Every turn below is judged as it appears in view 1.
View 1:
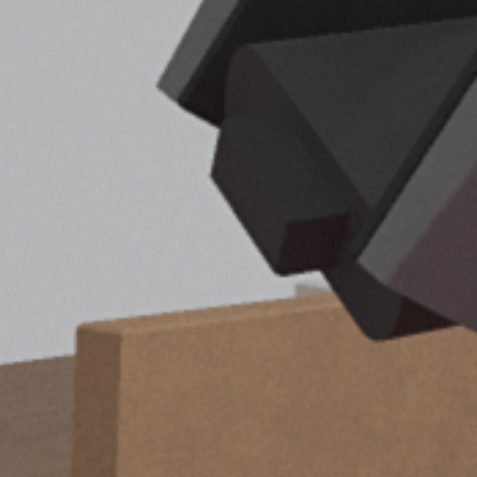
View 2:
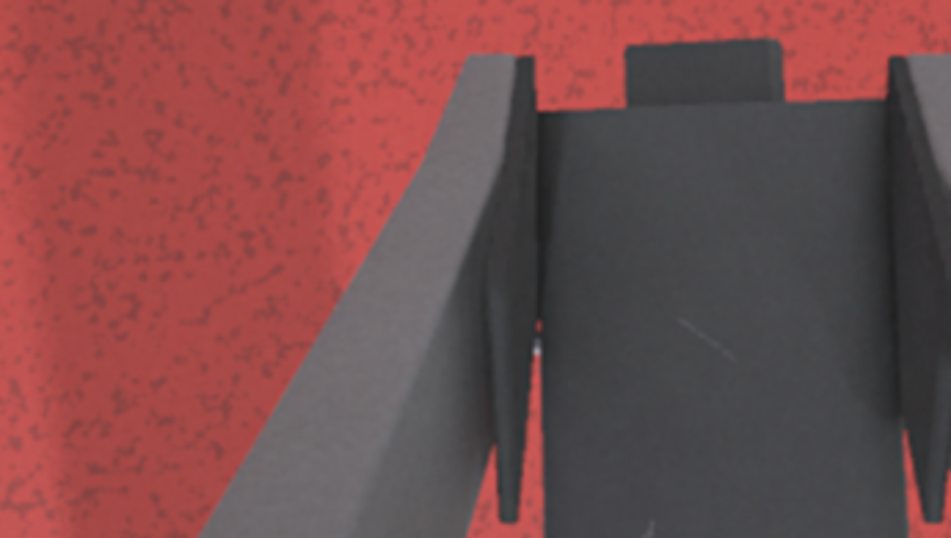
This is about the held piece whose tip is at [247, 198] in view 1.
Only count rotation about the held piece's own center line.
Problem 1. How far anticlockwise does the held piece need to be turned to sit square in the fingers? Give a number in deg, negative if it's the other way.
17
